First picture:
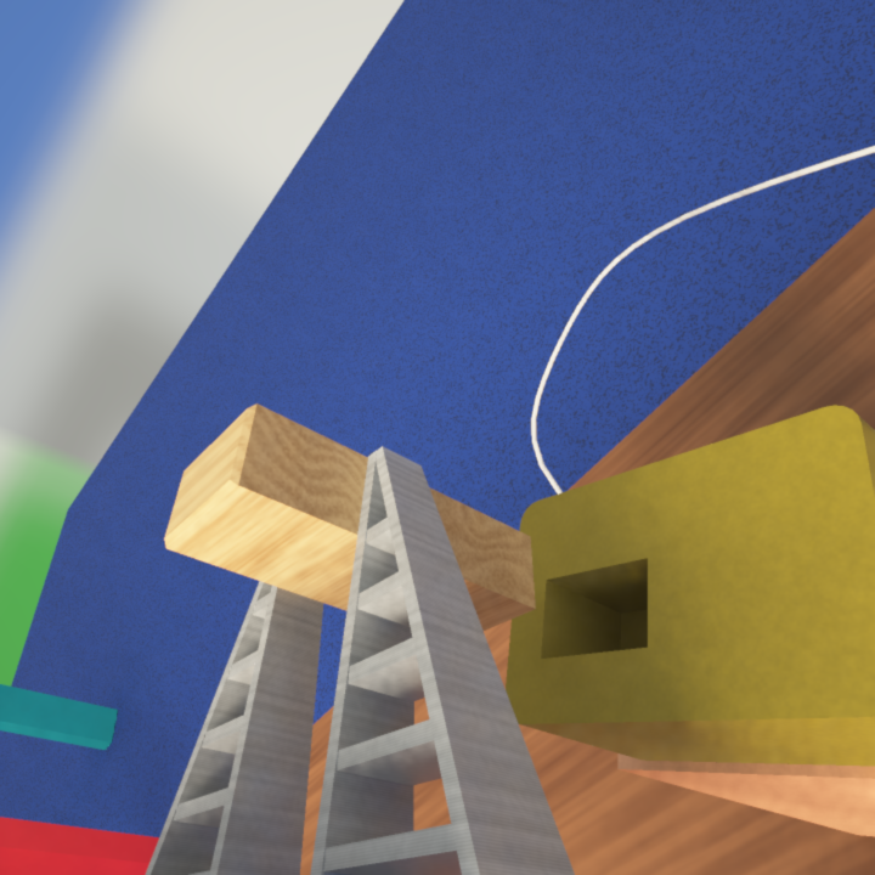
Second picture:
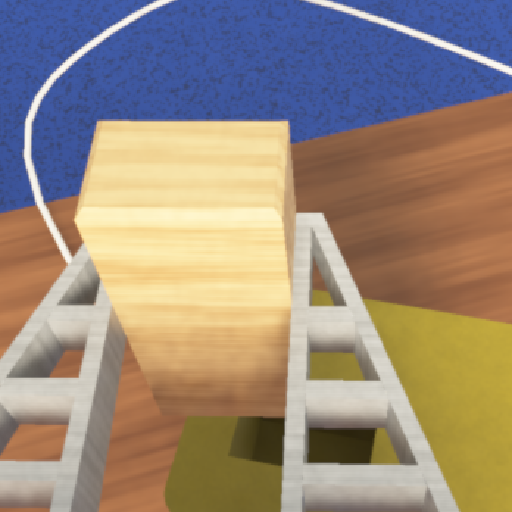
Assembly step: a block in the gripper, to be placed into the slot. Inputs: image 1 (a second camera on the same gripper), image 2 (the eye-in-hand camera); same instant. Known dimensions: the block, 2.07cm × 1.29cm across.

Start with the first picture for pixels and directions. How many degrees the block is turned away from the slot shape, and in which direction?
11° counterclockwise

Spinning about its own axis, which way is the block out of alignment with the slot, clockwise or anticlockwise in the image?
It's out anticlockwise.

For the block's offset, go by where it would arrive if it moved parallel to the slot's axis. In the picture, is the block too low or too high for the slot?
It's too low in the picture.

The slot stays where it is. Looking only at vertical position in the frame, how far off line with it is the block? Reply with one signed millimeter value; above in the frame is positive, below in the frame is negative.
-4.0 mm

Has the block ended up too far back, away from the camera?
Yes
